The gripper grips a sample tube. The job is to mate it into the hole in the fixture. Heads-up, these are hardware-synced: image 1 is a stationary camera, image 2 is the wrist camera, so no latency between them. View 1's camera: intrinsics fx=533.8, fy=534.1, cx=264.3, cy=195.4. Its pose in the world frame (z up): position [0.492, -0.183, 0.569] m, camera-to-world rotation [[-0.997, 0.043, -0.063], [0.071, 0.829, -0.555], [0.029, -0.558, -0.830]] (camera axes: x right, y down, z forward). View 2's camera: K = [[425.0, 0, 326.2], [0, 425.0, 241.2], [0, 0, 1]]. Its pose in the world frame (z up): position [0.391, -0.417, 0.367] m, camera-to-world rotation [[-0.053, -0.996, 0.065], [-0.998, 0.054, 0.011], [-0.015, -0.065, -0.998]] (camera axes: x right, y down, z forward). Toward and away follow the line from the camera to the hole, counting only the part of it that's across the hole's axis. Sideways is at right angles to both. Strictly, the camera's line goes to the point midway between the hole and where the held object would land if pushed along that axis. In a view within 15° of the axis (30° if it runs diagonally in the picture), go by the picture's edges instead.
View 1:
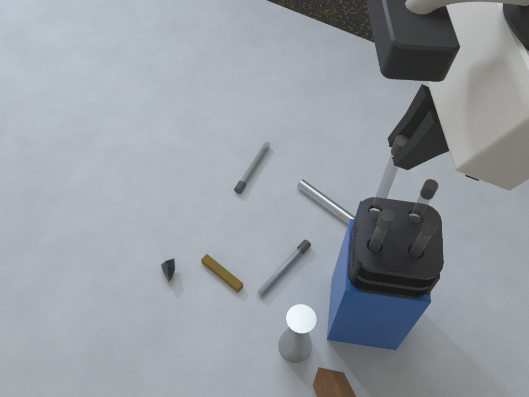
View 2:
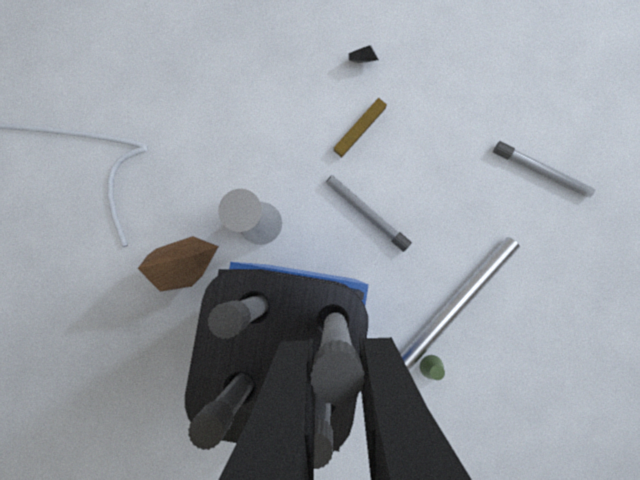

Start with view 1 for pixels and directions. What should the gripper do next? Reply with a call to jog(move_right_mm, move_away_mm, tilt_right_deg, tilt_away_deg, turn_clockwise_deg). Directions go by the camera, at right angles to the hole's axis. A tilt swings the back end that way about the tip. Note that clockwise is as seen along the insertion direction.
jog(0.1, -0.9, 0, 0, 0)
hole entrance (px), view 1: (375, 211)
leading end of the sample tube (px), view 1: (377, 205)
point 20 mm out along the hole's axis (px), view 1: (380, 198)
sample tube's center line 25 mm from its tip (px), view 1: (384, 188)
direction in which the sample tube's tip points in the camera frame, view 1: [-0.03, 0.56, 0.83]
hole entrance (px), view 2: (333, 320)
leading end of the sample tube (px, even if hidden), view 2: (335, 323)
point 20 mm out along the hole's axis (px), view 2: (333, 327)
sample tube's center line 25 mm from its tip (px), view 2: (335, 333)
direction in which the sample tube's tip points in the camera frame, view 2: [0.02, 0.06, 1.00]
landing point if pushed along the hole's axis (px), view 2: (335, 321)
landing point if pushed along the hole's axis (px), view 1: (376, 210)
